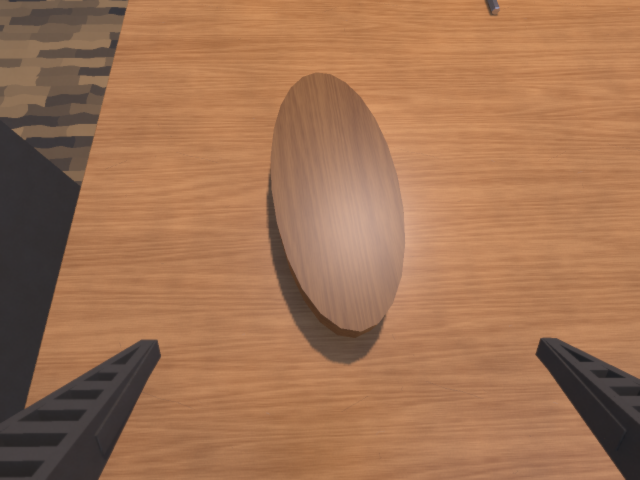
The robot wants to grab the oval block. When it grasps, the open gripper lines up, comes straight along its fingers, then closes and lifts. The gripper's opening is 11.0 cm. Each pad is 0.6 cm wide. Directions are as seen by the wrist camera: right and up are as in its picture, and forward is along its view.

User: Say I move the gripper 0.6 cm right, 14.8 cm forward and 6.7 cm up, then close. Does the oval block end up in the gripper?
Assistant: Yes

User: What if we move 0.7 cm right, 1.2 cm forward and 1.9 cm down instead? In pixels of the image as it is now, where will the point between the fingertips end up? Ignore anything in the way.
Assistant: [368, 392]

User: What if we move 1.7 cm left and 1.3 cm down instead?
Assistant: [292, 390]

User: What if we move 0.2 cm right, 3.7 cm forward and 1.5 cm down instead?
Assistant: [346, 356]

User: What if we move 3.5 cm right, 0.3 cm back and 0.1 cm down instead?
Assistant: [472, 351]
